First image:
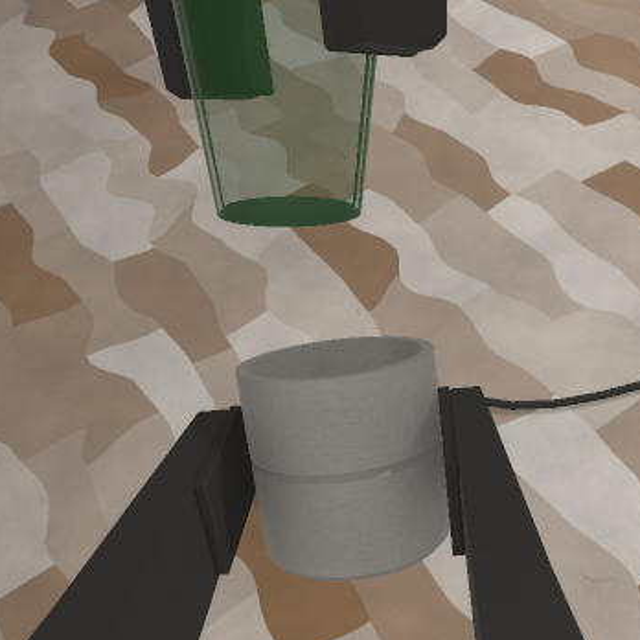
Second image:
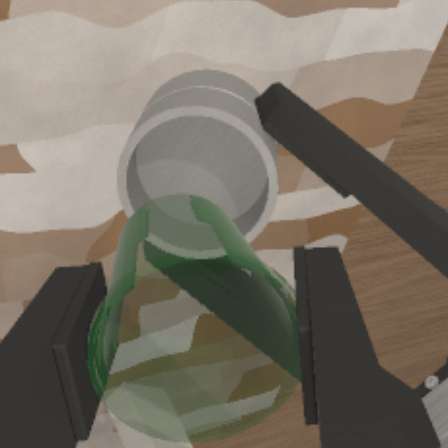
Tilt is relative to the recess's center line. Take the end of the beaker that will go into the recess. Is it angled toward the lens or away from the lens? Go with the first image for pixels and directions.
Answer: Away from the lens
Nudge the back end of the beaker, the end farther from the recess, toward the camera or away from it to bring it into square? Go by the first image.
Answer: Away from it
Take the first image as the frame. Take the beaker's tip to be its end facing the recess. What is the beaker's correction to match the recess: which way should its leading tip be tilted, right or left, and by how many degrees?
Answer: Right, 5 degrees
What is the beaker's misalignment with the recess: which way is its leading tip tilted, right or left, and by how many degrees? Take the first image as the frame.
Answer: Left, 5 degrees
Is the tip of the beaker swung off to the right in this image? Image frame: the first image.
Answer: No.
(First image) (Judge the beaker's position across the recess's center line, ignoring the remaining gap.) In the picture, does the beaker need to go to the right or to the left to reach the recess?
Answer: It needs to go to the right.
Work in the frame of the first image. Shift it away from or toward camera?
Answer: Away
